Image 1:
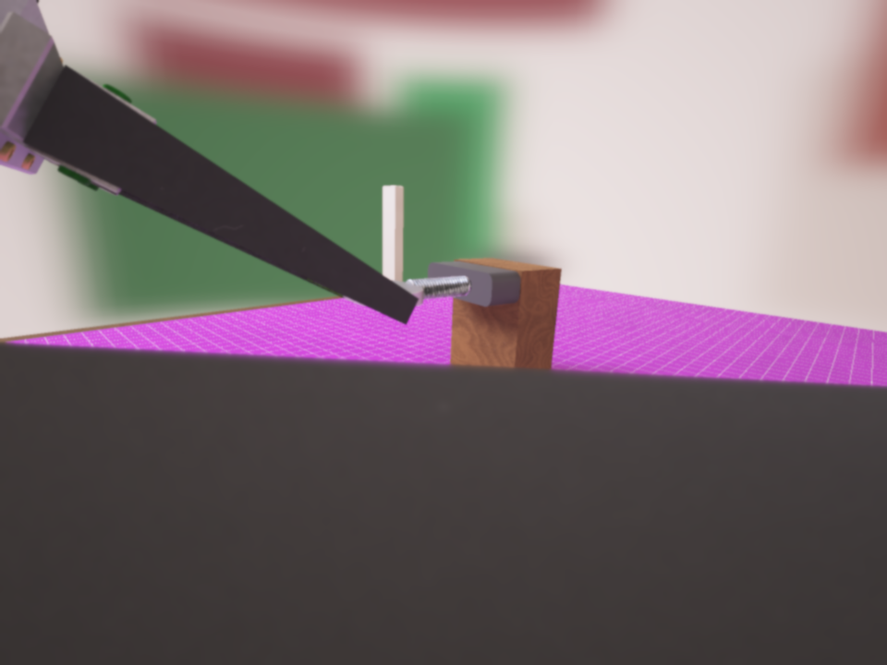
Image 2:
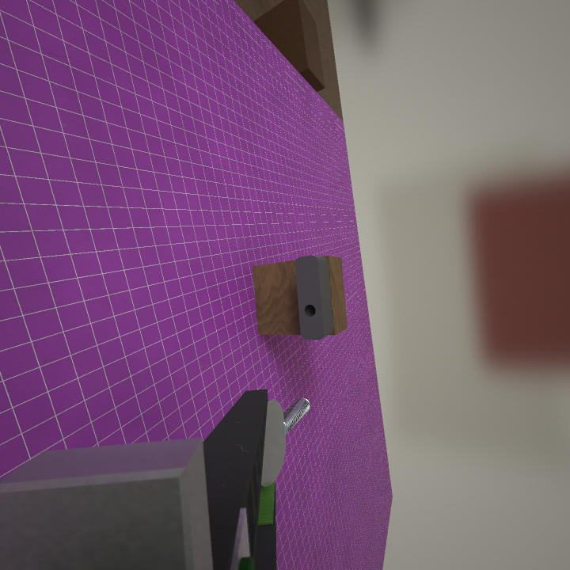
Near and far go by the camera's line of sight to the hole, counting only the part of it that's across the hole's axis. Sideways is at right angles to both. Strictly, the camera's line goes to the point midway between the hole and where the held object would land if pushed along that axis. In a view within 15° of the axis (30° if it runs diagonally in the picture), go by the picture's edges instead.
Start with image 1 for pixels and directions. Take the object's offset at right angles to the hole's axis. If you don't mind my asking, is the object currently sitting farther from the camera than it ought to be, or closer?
closer
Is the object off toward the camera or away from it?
toward
